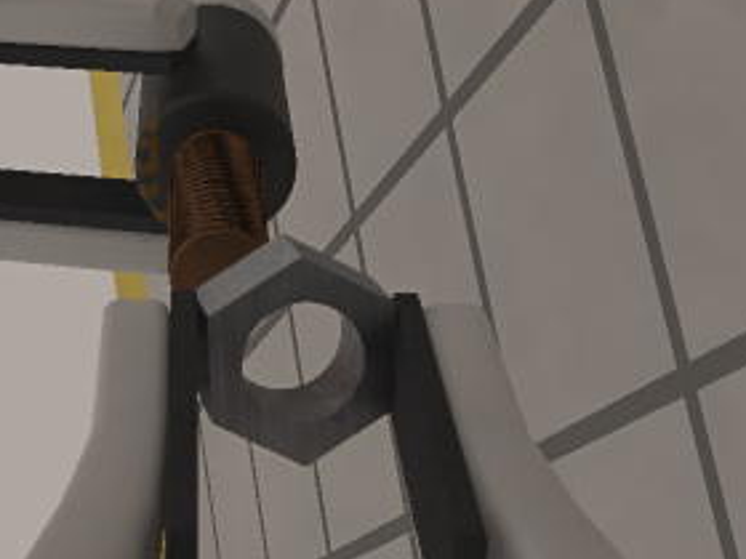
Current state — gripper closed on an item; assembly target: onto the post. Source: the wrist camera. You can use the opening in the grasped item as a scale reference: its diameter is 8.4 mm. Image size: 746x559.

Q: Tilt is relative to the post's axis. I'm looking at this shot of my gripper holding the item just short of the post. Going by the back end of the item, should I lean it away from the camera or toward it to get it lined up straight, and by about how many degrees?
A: Away from the camera, 10°

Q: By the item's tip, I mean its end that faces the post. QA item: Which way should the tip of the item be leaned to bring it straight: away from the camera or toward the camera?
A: The tip should be leaned 10° toward the camera.

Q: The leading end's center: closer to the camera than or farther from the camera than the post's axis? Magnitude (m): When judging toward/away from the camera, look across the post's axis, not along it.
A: 0.0012 m farther

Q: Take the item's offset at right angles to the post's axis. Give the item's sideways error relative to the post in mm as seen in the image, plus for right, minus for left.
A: +4.3 mm

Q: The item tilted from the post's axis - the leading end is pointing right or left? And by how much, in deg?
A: 9° left

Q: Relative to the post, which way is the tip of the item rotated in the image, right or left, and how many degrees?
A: Left, 9 degrees

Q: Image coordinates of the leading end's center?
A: (283, 332)

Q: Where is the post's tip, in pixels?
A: (220, 276)

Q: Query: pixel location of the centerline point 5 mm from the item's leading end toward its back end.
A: (298, 354)

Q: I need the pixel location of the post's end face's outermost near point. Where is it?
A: (216, 230)

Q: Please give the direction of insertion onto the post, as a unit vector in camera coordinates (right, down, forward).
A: [-0.01, -0.33, 0.94]

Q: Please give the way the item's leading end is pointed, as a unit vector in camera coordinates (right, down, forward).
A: [-0.15, -0.15, 0.98]

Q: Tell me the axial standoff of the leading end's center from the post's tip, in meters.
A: 0.0073

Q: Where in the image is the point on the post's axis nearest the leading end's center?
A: (222, 321)

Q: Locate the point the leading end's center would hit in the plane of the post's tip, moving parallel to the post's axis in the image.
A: (278, 286)
